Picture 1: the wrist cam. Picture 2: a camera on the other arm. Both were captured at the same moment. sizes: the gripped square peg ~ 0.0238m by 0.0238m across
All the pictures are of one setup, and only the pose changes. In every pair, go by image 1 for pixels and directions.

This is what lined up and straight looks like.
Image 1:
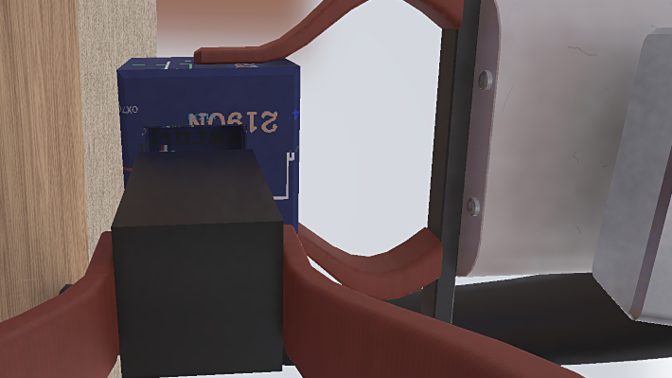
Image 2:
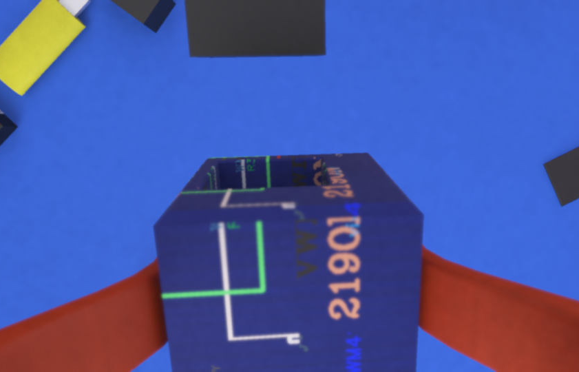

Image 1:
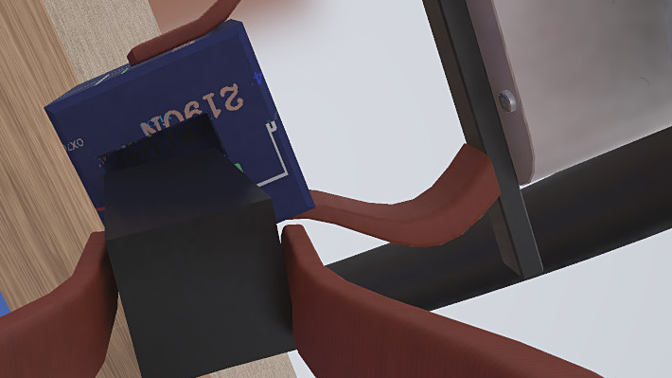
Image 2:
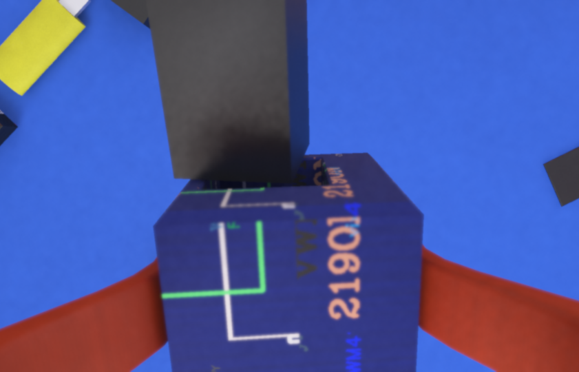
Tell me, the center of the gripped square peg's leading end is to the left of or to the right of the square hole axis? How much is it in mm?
0 mm
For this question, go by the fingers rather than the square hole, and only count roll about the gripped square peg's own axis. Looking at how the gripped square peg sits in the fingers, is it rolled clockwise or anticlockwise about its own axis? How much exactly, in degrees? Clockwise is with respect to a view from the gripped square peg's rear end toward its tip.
Anticlockwise, 11 degrees
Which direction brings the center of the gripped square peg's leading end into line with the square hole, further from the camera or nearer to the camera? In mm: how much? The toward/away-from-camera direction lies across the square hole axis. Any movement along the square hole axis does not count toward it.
Nearer, 5 mm
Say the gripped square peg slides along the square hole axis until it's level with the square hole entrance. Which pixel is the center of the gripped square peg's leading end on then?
[173, 210]
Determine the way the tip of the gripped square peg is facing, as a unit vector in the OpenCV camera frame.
[-0.21, -0.21, 0.96]
